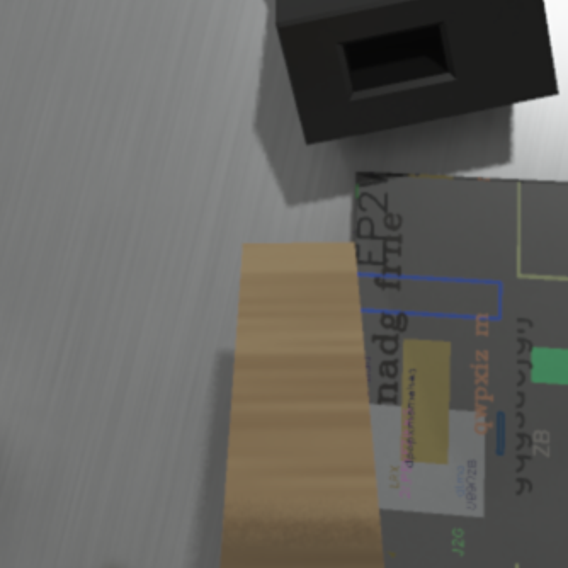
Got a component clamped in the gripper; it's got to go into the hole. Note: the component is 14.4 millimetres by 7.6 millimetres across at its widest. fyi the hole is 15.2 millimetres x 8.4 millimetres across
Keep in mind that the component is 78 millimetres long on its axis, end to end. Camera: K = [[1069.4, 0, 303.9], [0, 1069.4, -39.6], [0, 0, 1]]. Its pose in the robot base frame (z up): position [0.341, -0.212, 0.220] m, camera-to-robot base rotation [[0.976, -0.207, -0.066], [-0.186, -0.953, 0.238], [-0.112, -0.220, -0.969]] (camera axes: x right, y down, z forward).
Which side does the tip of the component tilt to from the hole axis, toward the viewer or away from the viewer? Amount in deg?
0°
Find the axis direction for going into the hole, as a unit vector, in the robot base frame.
[0.00, 0.56, -0.83]
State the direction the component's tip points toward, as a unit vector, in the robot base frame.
[0.00, 0.56, -0.83]
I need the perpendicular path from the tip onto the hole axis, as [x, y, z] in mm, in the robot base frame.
[18.0, 8.5, 5.7]
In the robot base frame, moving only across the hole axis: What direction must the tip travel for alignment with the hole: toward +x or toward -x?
+x
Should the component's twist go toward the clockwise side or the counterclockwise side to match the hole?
counterclockwise
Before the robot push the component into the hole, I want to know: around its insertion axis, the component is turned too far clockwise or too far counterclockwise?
Too far clockwise
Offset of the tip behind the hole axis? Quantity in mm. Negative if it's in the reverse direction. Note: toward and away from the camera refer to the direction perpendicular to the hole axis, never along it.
+12
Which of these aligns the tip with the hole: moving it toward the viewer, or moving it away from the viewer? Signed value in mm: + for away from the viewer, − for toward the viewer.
-12
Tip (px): (298,266)
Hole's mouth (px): (396,61)
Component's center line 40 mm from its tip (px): (301,524)
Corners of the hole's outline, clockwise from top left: (342,47), (440,27), (449,75), (353,95)
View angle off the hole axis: 27°
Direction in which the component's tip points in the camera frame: [-0.01, -0.35, 0.94]
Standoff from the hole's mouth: 32 mm
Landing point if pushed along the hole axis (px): (297,140)
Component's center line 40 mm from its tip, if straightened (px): (301,524)
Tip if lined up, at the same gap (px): (419,173)
